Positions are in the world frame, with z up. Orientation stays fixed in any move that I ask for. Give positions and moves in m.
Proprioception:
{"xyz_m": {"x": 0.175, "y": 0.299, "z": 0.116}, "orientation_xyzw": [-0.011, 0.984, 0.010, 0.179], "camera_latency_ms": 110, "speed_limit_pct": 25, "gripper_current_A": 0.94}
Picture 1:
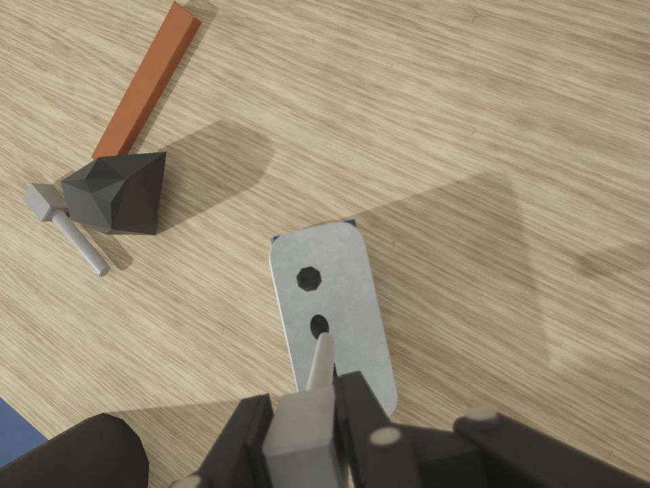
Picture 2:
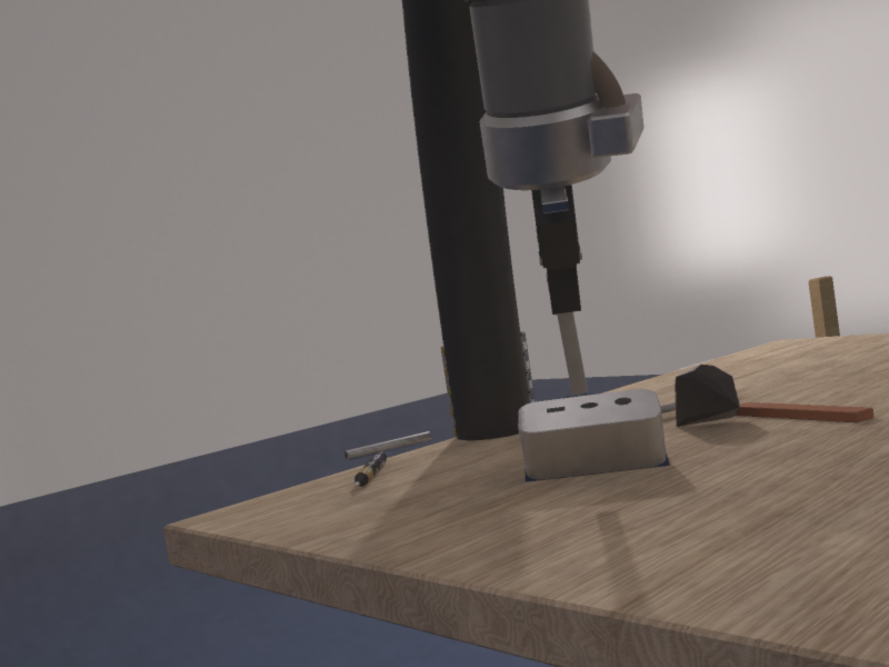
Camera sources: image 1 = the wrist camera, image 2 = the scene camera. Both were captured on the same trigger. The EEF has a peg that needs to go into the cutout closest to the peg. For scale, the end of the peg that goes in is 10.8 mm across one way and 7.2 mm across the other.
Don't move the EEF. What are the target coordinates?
{"x": 0.175, "y": 0.299, "z": 0.116}

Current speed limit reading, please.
25%
